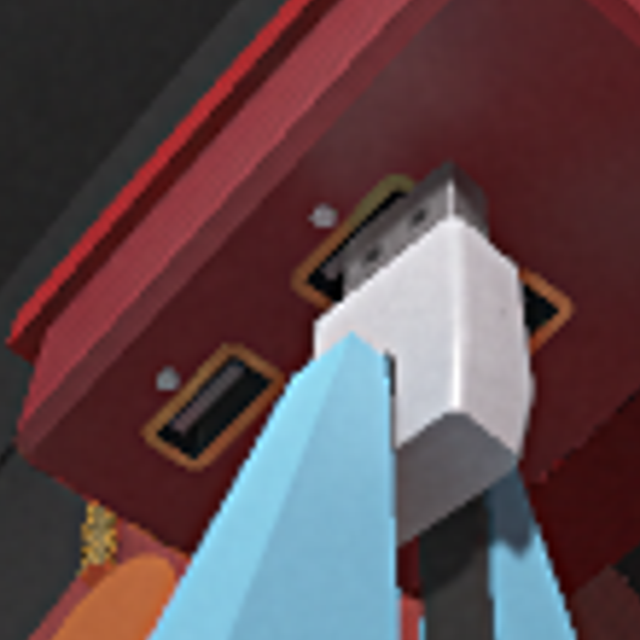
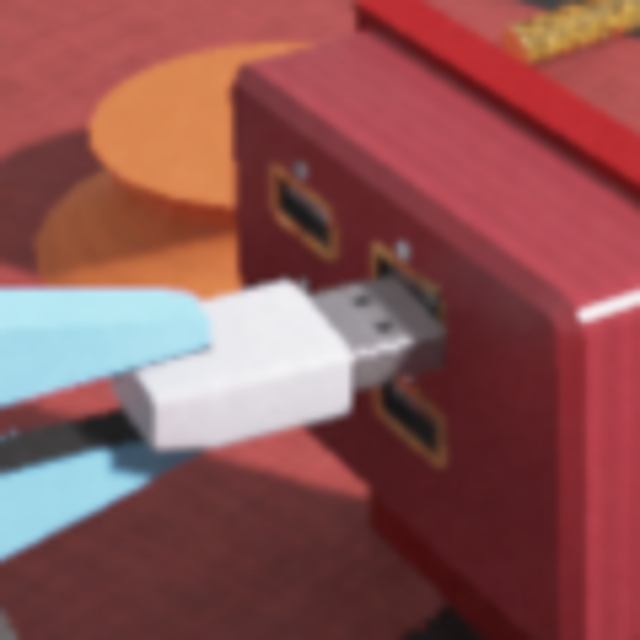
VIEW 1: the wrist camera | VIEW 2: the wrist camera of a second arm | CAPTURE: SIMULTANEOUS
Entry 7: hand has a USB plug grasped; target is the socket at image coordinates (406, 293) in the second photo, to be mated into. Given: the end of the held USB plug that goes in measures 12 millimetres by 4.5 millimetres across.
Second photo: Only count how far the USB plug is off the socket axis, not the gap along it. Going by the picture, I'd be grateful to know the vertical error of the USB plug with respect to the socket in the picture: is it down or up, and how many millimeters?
Down, 3.1 mm
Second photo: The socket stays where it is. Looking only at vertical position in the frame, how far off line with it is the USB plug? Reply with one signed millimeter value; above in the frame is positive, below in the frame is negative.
-3.1 mm
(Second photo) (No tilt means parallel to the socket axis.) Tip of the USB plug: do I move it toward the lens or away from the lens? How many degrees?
Away from the lens, 3°
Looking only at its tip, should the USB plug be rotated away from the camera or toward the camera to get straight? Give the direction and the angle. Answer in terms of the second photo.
Away from the camera, 3°
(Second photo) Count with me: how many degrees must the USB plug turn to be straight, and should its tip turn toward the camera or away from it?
3 degrees, away from the camera.
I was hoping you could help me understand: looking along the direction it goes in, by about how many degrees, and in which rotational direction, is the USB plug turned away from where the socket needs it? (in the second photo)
4° clockwise
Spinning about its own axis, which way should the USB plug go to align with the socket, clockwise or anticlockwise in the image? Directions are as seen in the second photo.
It should go anticlockwise.
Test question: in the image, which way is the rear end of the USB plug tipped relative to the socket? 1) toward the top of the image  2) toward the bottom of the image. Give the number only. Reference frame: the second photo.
1
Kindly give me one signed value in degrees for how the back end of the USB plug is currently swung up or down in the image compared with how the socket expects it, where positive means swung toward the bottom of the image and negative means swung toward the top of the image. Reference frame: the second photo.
-3°
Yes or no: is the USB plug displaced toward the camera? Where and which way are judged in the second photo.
Yes
